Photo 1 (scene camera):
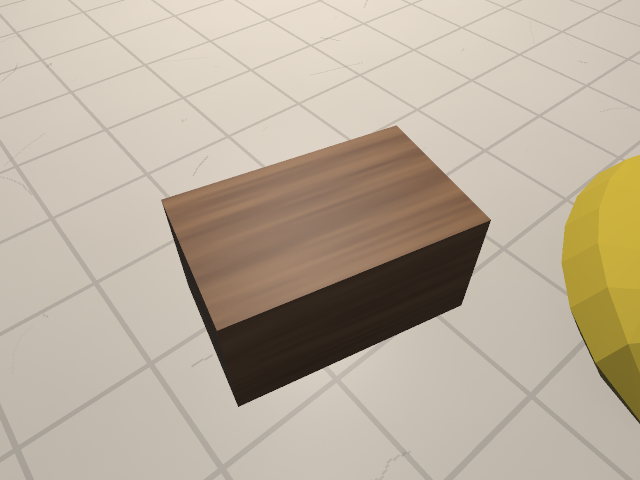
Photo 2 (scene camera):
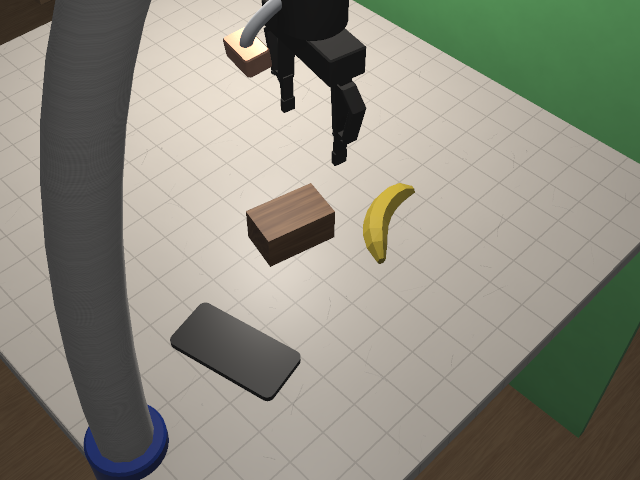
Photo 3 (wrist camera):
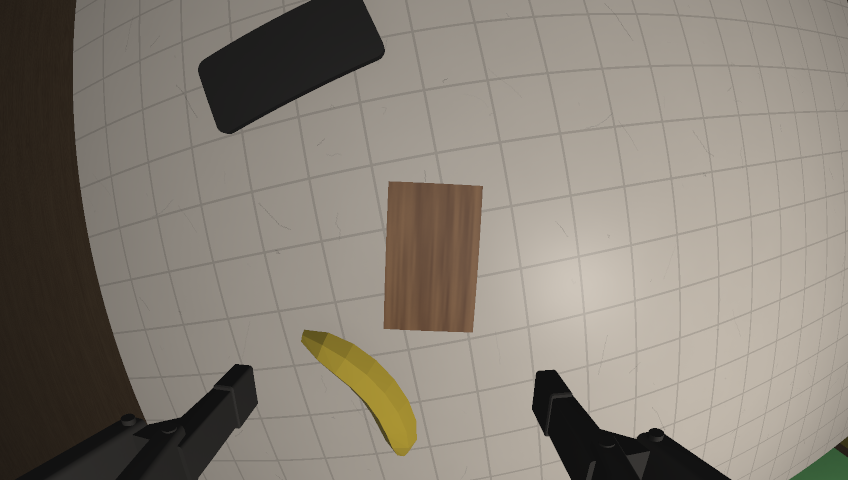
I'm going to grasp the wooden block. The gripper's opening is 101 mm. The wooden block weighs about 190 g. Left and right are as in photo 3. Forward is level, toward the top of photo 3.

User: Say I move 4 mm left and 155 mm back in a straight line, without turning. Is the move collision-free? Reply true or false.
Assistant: true
